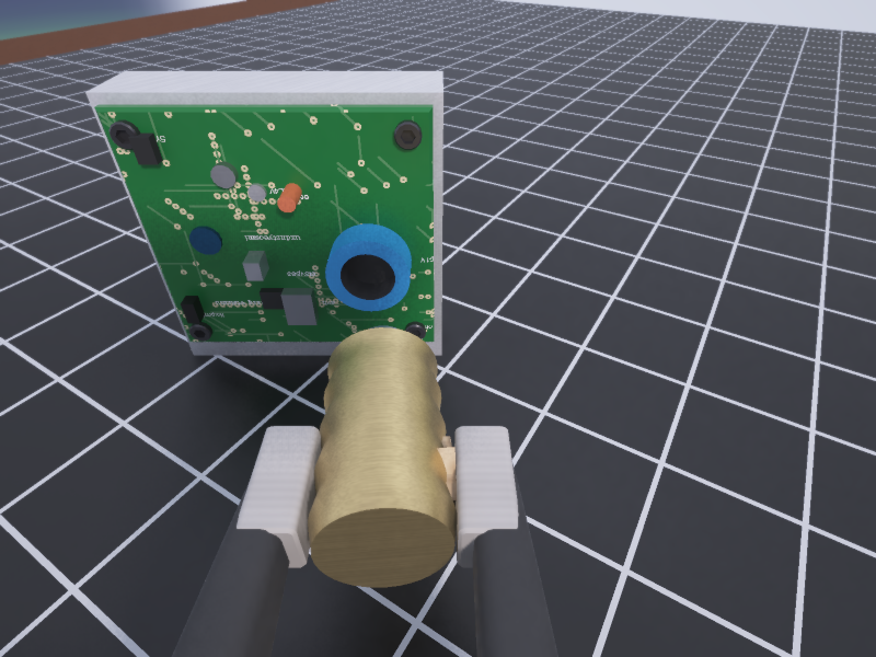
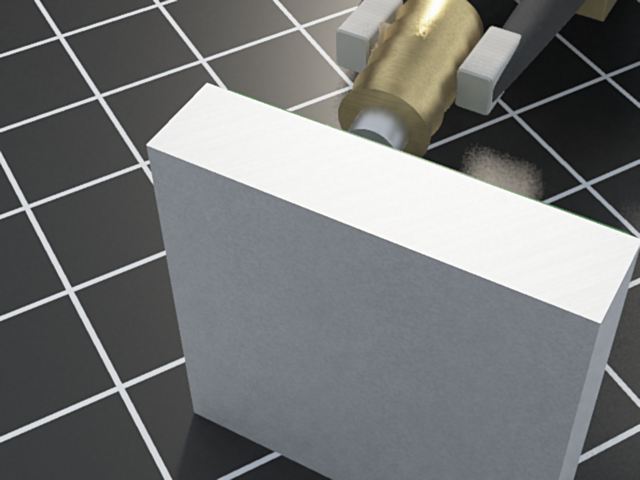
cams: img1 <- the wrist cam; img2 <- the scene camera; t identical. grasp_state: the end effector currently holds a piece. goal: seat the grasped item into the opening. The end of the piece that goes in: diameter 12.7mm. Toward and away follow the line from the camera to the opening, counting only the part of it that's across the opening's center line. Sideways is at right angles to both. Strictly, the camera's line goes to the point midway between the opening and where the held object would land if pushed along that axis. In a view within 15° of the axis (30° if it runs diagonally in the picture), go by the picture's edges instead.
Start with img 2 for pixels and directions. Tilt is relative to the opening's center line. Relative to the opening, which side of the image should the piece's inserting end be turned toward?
Left
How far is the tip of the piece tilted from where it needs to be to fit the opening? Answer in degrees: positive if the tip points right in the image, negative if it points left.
+6°
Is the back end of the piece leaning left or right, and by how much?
Left, 6°
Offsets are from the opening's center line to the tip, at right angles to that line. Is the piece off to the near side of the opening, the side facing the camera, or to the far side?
far
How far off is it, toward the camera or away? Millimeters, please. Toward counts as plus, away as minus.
-3 mm
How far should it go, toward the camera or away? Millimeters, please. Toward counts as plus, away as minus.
+3 mm
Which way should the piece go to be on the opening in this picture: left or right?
right
